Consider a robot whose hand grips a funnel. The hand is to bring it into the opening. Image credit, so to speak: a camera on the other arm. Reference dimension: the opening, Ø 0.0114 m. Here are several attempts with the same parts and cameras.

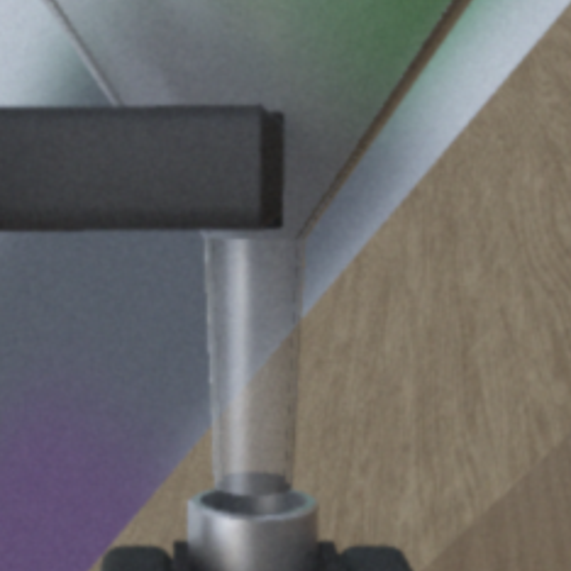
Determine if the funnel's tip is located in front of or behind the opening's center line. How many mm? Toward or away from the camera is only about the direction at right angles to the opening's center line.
0.0 mm

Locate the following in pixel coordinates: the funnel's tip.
(253, 486)

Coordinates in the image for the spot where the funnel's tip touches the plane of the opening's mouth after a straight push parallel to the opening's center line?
(253, 499)

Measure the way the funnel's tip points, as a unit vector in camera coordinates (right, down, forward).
[0.00, 0.99, 0.17]

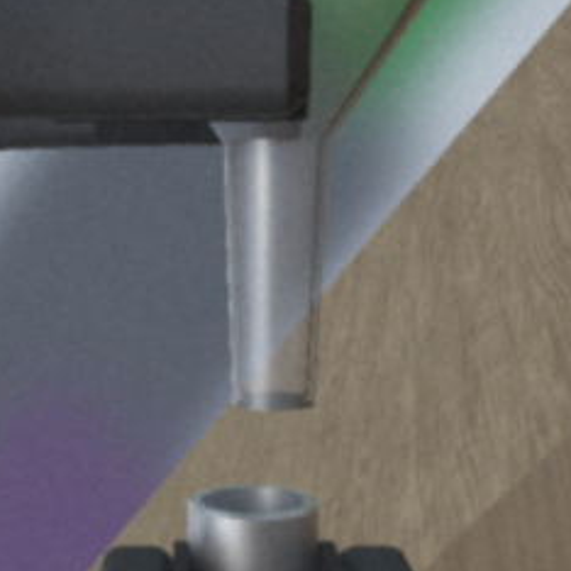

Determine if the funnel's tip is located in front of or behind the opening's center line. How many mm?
3.3 mm in front

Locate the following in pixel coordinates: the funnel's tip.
(273, 404)

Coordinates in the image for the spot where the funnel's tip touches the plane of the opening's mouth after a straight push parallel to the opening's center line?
(272, 507)

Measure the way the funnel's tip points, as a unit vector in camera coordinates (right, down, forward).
[0.00, 0.99, 0.17]

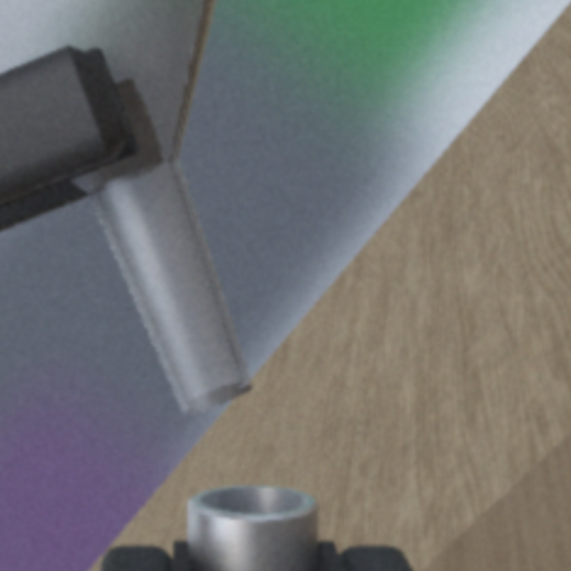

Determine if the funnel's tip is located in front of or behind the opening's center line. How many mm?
6.4 mm behind

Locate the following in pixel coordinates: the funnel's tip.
(218, 399)

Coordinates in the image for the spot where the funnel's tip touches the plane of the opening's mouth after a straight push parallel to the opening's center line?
(217, 485)

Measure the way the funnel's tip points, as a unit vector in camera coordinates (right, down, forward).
[0.35, 0.92, 0.14]

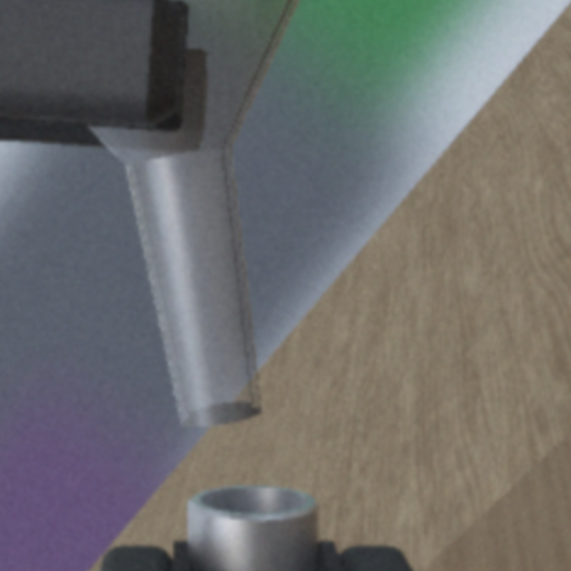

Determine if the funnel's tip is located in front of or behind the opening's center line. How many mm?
4.7 mm in front

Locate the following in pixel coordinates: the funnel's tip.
(221, 417)

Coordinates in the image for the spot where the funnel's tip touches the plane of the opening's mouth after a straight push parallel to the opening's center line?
(221, 510)

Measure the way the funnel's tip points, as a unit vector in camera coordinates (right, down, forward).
[0.17, 0.97, 0.18]

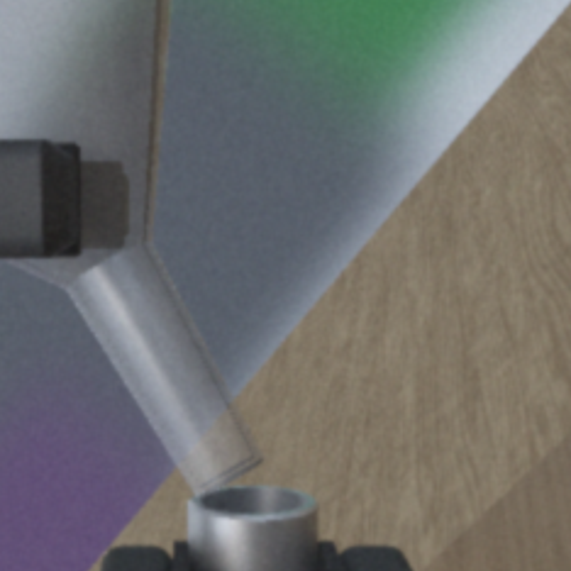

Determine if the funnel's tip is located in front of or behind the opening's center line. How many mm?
0.2 mm behind

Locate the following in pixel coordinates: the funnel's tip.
(231, 478)

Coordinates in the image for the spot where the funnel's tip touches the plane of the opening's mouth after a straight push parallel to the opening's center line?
(230, 499)

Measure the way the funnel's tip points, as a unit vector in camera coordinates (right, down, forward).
[0.50, 0.87, 0.01]

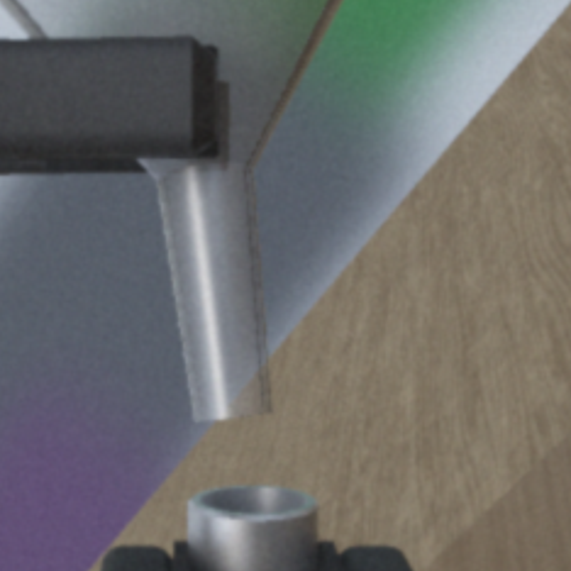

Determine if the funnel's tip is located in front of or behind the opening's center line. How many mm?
1.3 mm behind

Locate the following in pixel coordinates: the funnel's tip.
(233, 417)

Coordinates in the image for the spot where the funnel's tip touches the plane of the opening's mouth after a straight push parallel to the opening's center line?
(233, 496)

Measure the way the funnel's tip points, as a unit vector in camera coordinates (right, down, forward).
[0.12, 0.99, 0.00]

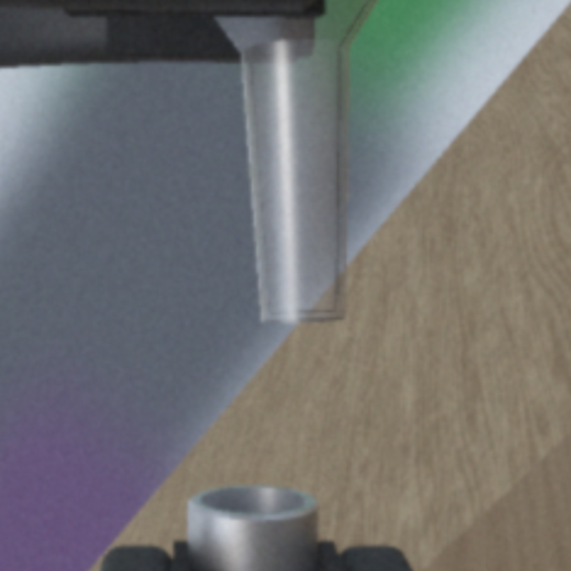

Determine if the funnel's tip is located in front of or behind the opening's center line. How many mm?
4.3 mm in front

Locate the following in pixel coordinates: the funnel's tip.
(303, 320)

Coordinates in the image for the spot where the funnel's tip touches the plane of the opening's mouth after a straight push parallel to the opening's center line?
(300, 510)

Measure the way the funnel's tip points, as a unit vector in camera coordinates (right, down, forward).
[0.05, 0.99, 0.14]

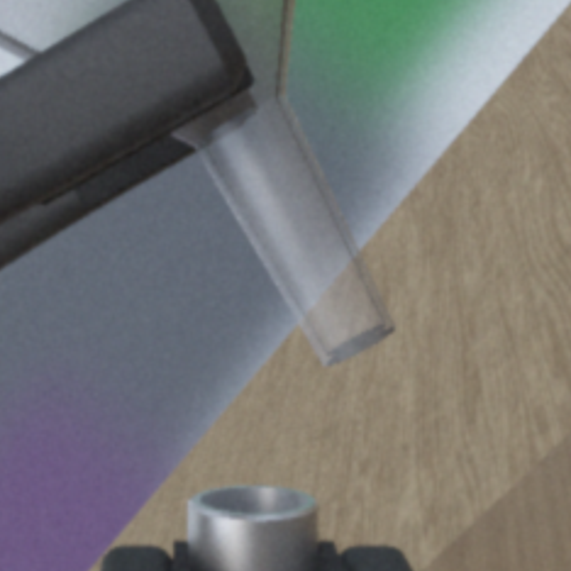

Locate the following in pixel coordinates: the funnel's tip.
(359, 346)

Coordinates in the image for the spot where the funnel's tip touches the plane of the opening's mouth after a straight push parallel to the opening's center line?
(356, 501)

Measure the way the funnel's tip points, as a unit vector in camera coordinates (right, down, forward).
[0.48, 0.87, 0.11]
